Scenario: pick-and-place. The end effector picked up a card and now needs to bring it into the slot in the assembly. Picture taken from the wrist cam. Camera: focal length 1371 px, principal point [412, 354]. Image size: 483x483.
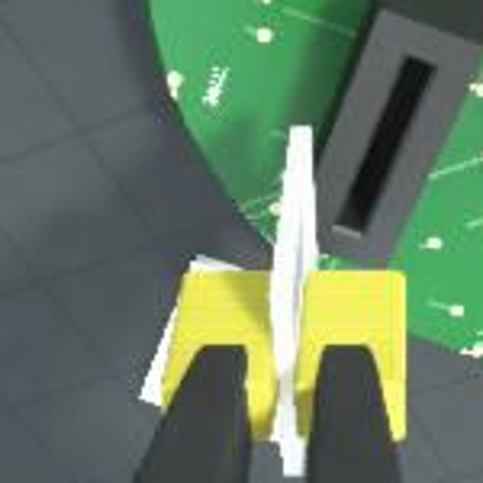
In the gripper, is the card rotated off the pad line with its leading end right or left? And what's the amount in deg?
0.0°
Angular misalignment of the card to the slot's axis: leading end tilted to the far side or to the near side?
Far side
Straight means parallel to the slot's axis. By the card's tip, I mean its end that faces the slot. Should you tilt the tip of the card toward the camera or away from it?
toward
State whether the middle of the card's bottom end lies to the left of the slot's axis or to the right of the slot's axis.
Left
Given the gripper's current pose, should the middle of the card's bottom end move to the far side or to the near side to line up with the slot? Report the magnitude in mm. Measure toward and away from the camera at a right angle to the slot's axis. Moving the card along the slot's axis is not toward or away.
Near side, 9 mm
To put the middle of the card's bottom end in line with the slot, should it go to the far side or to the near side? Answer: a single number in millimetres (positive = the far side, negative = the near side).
-9
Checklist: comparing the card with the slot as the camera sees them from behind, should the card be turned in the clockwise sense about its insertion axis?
Yes
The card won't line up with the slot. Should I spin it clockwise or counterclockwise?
Spin it 20.3° clockwise.
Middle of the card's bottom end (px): [306, 214]
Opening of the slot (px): [382, 152]
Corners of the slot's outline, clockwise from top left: [406, 59], [433, 68], [360, 235], [335, 227]
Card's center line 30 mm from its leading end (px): [288, 379]
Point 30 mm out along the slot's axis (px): [359, 323]
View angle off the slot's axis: 34.7°
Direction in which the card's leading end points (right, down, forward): [0.00, -0.64, 0.77]
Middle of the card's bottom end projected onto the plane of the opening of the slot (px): [307, 205]
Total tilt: 4.3°
